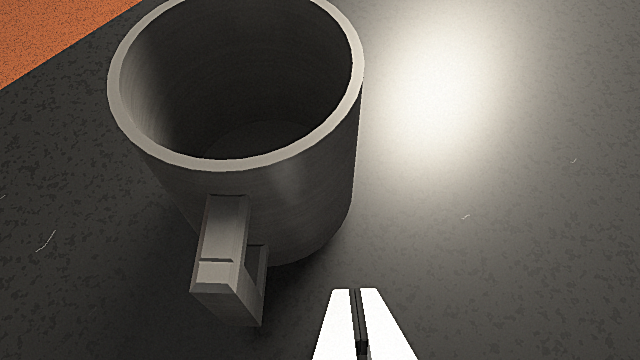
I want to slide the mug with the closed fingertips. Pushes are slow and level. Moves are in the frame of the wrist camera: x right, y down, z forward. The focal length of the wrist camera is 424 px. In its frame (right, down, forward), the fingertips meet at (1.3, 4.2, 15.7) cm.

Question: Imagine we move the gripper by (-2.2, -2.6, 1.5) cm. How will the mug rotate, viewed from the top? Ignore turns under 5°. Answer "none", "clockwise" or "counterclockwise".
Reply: none
